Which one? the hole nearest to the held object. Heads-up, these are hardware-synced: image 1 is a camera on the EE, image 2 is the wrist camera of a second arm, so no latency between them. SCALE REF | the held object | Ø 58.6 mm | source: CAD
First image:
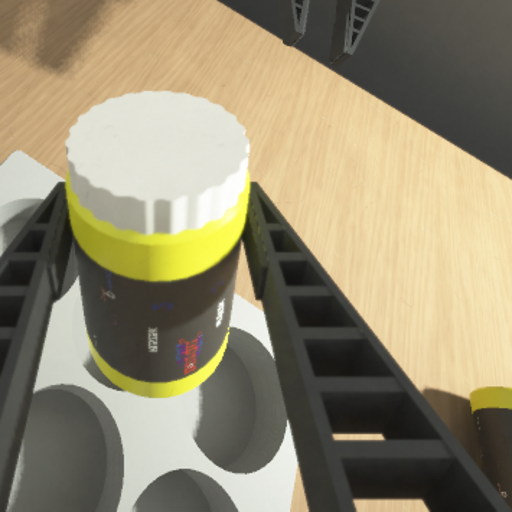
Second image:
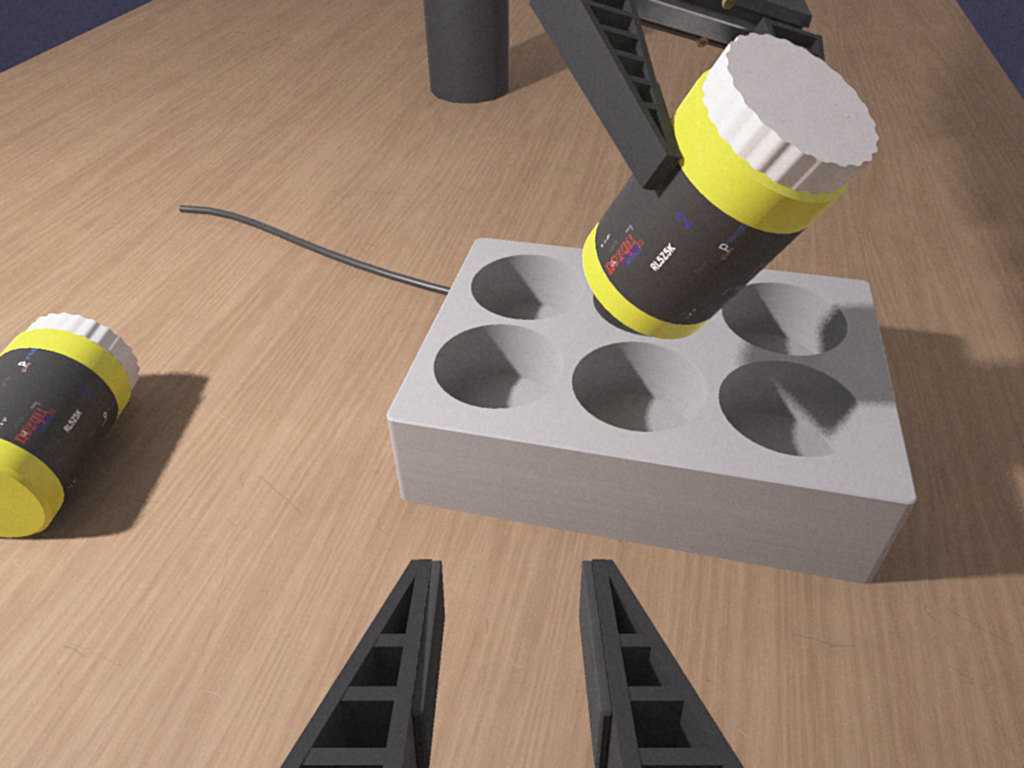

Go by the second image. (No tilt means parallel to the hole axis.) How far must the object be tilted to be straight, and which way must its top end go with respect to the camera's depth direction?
12 degrees, top end away from the camera
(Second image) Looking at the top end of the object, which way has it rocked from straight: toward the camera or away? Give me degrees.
Toward the camera, 12°
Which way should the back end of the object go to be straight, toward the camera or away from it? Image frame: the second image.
Away from the camera, by 12°.
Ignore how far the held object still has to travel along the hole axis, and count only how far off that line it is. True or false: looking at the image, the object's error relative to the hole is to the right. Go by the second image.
False
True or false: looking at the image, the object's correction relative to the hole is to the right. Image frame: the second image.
True
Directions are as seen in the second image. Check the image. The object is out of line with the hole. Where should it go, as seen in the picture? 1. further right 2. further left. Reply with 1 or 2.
1
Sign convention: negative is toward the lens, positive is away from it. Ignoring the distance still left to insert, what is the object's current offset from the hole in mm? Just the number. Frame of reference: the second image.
7.9
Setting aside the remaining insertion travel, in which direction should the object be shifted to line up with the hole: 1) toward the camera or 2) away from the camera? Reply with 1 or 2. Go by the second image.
1
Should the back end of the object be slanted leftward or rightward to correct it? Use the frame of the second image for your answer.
It should be slanted leftward.
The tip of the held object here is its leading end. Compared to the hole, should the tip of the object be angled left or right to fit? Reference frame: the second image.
Right.
